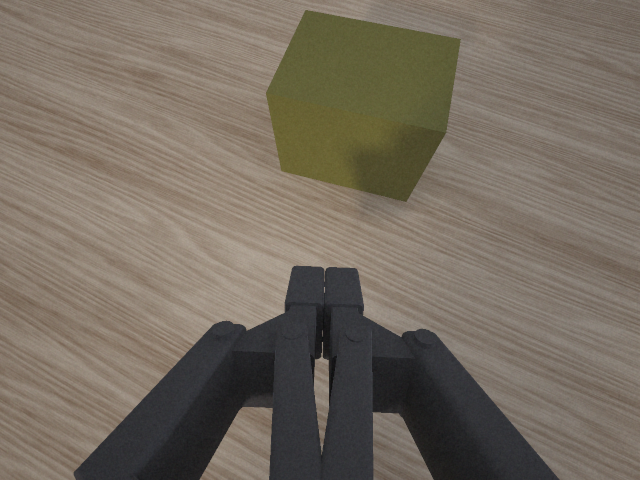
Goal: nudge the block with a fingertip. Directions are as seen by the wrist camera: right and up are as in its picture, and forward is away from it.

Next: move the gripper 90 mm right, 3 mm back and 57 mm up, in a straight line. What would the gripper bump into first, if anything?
Nothing
